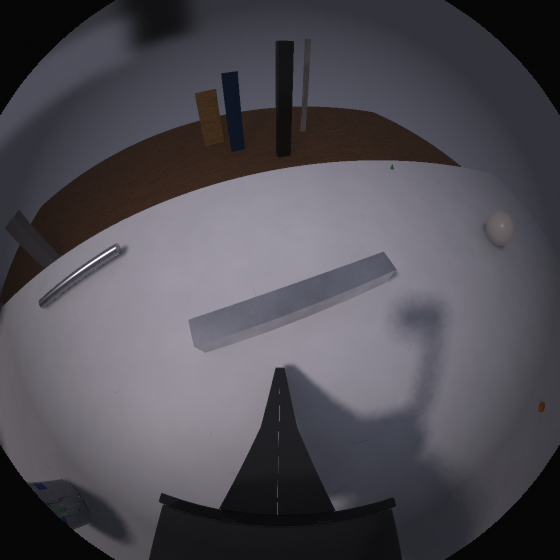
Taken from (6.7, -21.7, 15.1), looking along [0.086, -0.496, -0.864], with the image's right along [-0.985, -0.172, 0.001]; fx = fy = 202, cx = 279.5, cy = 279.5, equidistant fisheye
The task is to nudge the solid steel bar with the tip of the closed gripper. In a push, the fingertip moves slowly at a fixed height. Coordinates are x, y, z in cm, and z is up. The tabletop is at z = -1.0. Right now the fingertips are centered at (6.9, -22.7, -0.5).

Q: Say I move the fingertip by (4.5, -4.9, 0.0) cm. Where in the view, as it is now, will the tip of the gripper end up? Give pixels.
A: (238, 304)

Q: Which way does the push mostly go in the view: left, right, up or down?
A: up

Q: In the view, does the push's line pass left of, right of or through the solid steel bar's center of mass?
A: Left of it

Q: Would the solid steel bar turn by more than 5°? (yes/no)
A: yes
